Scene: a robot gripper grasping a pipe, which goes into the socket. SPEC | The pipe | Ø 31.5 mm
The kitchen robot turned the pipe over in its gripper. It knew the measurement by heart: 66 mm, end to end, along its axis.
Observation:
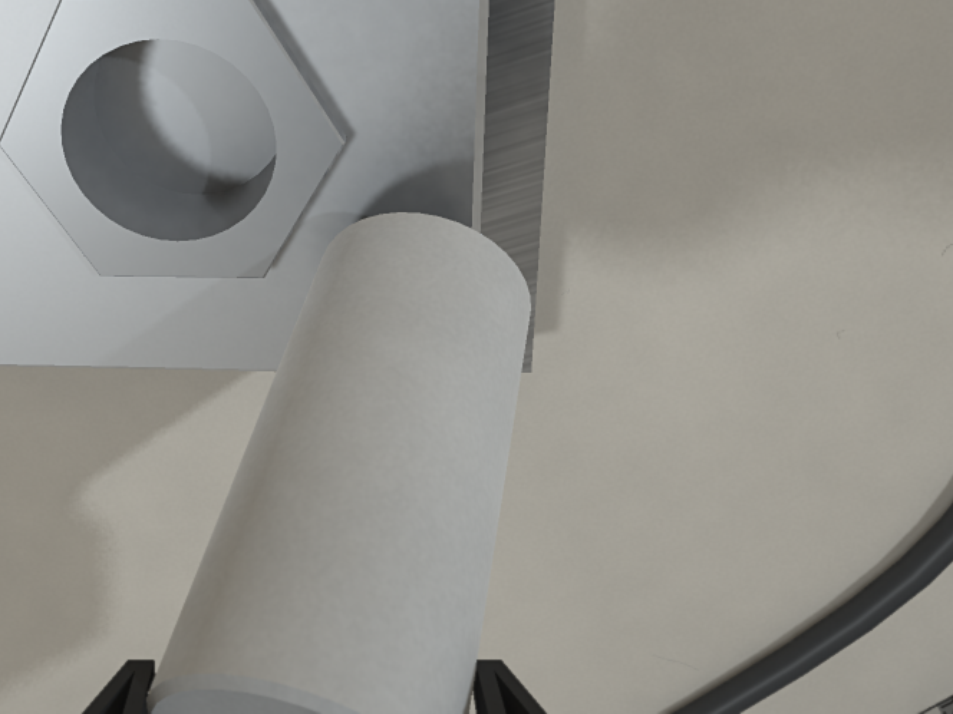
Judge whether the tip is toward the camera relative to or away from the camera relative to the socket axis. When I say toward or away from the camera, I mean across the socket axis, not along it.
away
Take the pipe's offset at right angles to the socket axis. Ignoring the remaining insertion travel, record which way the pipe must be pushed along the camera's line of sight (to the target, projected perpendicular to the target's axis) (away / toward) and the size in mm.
Toward, 11.9 mm
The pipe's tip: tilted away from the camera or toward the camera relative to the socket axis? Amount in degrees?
toward, 17°
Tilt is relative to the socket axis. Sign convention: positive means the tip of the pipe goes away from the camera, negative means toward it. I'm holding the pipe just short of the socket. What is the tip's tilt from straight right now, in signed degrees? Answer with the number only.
-17
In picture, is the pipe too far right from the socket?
Yes
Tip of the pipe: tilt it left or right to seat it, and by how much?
Left by 8°
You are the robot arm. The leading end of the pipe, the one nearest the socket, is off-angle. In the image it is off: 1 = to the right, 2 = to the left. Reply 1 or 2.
1
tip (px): (422, 294)
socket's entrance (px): (168, 144)
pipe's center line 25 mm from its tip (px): (385, 430)
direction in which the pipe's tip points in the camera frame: [0.27, -0.60, 0.75]
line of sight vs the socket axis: 26°
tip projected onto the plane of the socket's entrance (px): (421, 273)
